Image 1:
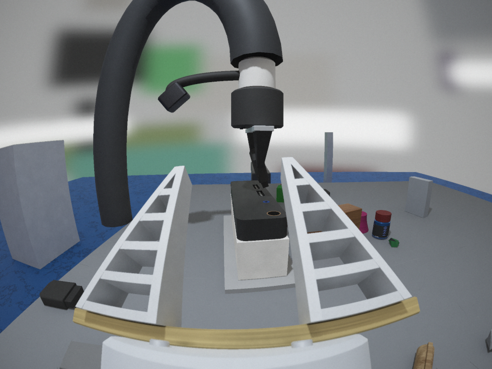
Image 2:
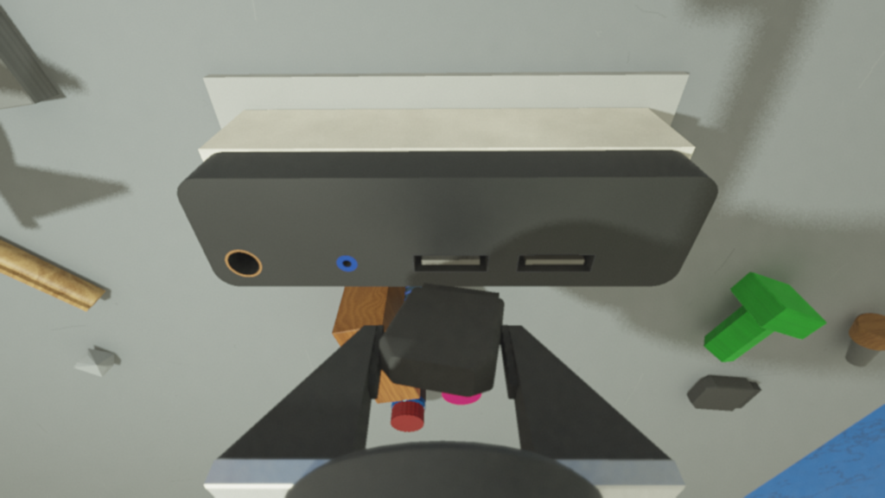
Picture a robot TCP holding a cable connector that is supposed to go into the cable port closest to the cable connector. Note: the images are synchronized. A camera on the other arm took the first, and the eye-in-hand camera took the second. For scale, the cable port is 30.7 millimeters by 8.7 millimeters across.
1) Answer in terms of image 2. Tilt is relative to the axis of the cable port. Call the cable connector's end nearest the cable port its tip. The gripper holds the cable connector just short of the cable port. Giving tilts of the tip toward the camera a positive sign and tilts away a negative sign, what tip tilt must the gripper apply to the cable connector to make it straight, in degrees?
+17.5°
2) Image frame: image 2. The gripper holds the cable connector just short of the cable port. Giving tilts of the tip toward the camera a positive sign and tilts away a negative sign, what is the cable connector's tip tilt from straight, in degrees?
-17.5°
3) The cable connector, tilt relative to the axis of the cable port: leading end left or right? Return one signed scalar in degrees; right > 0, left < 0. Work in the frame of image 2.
+11.7
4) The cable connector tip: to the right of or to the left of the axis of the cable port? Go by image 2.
right
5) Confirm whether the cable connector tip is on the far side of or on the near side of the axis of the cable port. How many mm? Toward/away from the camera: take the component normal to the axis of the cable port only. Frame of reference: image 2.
5.5 mm to the far side
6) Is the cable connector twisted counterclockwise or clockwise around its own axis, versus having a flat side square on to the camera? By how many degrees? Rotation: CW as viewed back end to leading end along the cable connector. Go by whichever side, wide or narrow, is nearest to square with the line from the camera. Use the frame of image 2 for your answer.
15.4° counterclockwise
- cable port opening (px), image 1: [260, 193]
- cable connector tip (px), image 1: [263, 182]
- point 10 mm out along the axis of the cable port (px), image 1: [260, 186]
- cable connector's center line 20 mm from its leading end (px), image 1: [260, 170]
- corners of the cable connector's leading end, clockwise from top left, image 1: [259, 179], [264, 178], [268, 186], [263, 188]
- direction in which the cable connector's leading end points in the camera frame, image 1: [0.28, 0.86, 0.42]
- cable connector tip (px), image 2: [460, 296]
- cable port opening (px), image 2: [450, 263]
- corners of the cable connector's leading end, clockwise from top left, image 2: [424, 282], [499, 292], [498, 310], [424, 300]
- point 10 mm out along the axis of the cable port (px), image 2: [451, 279]
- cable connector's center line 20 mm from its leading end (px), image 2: [450, 322]
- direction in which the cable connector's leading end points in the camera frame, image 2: [0.23, -0.36, 0.90]
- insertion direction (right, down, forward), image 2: [0.01, -0.63, 0.78]
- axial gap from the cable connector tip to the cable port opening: 13.8 mm
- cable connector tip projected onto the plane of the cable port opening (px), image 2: [459, 273]
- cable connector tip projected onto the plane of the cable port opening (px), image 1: [263, 192]
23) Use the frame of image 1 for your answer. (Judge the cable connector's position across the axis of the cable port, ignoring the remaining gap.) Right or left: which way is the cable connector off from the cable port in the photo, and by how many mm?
Right, 4.7 mm
